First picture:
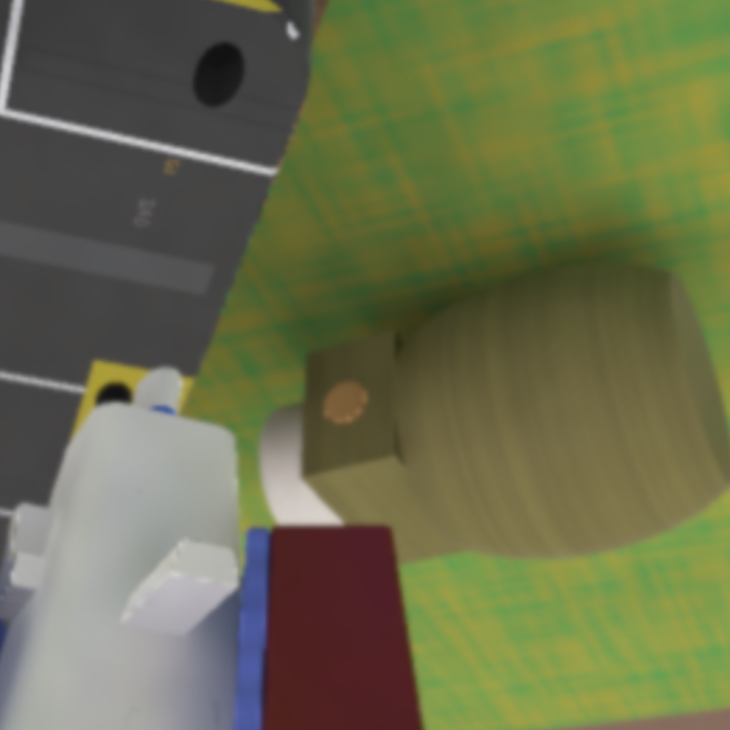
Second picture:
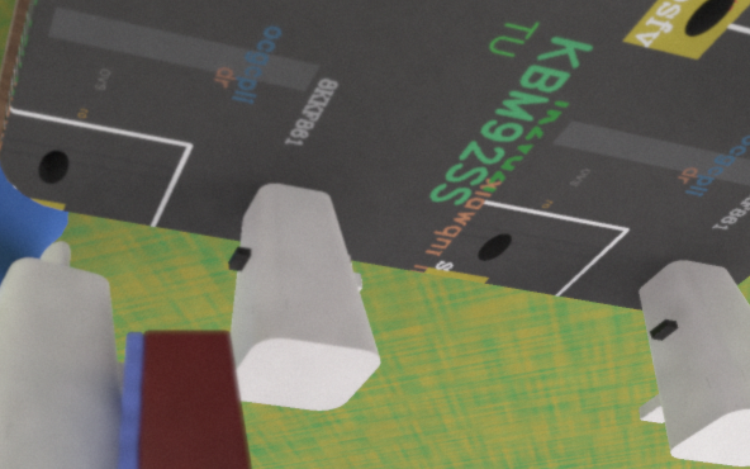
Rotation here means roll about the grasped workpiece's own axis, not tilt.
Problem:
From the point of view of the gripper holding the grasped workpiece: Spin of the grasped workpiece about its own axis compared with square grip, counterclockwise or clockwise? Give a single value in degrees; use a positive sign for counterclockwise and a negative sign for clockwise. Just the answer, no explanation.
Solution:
-25.3

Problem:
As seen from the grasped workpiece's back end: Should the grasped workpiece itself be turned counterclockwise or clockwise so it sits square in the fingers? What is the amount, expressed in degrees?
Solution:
Counterclockwise, 25.3 degrees
